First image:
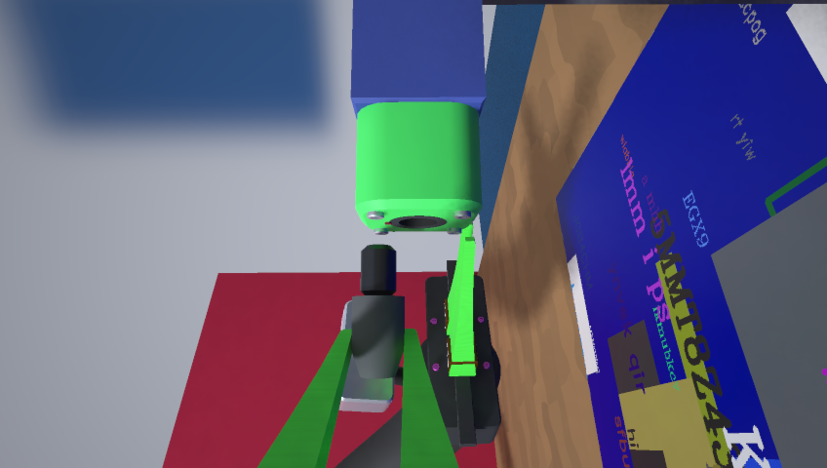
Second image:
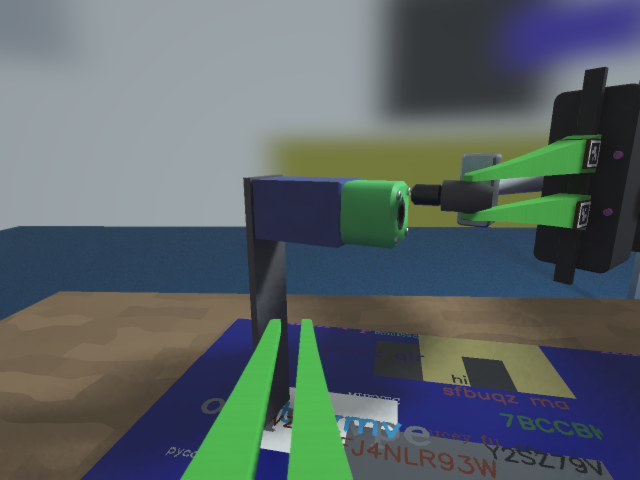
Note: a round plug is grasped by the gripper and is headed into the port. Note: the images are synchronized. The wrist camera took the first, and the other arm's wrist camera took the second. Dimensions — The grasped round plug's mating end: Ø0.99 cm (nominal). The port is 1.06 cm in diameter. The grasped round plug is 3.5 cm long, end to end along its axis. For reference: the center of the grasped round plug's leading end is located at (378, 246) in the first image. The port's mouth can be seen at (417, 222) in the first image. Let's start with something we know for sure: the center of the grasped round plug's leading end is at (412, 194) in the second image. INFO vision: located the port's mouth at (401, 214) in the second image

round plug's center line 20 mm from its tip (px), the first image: (378, 319)
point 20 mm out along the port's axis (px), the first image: (418, 296)
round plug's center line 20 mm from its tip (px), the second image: (456, 196)
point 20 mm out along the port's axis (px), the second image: (442, 217)
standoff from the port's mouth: 5.9 mm
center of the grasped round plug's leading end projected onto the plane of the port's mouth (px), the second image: (400, 193)
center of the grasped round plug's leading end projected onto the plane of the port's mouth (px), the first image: (379, 225)

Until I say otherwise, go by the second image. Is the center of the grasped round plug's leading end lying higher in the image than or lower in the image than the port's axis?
higher

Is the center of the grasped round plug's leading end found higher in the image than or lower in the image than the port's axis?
higher

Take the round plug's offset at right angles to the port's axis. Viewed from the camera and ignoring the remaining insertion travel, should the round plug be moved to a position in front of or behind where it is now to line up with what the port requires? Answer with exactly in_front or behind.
behind

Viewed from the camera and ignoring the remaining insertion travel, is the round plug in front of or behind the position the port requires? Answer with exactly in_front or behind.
in_front

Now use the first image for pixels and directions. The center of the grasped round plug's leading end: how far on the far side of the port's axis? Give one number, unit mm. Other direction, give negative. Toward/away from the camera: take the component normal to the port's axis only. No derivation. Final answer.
+4.4

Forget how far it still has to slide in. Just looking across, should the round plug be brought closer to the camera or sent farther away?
closer
